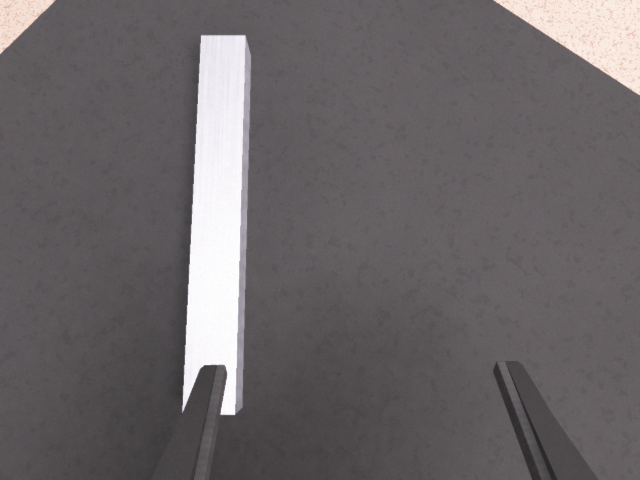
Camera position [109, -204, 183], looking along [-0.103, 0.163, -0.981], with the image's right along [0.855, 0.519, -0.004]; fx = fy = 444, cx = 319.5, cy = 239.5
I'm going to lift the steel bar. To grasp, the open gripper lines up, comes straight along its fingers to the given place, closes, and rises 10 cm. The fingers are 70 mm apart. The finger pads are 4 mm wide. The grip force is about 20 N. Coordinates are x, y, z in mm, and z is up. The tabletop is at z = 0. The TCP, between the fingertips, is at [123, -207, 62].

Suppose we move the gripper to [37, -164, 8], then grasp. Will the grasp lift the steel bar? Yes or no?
Yes

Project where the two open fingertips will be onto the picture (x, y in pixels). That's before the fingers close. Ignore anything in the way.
[139, 154] and [307, 152]

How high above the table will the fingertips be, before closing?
8 mm

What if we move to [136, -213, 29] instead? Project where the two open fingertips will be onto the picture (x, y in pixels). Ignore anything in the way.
[269, 396] and [481, 393]
